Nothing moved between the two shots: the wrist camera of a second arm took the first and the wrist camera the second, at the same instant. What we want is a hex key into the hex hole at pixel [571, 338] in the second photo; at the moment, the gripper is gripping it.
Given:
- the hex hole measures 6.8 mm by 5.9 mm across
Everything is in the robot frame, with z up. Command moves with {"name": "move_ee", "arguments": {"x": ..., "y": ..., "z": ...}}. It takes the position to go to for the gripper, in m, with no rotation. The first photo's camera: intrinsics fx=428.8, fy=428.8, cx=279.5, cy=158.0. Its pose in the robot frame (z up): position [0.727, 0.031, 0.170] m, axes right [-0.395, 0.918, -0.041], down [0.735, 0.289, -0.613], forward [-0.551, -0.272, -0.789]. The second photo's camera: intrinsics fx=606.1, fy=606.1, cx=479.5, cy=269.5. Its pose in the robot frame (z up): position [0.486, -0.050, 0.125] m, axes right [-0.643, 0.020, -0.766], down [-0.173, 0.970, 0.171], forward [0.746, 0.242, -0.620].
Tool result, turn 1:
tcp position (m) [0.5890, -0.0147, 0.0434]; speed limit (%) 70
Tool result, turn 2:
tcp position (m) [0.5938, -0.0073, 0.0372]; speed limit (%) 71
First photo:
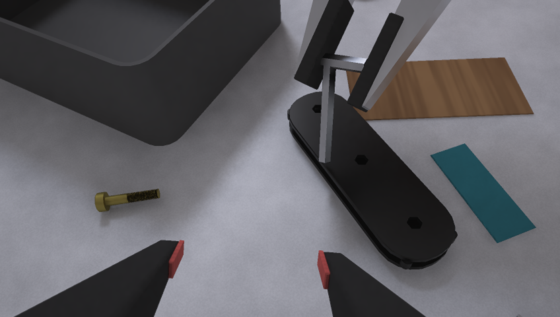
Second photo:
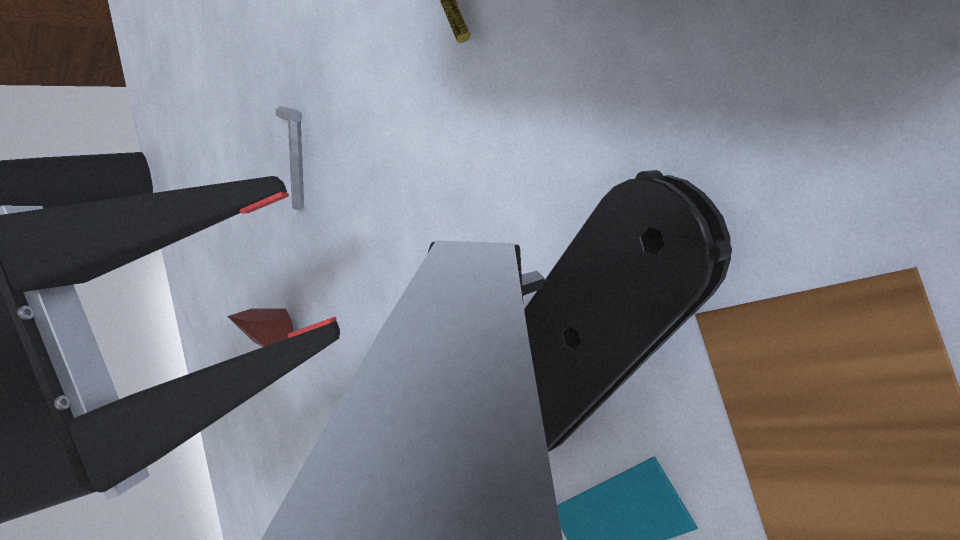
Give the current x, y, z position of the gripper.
[0.5938, -0.0073, 0.0372]
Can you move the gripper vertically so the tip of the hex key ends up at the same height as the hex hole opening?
{"name": "move_ee", "arguments": {"x": 0.5938, "y": -0.0073, "z": 0.0331}}
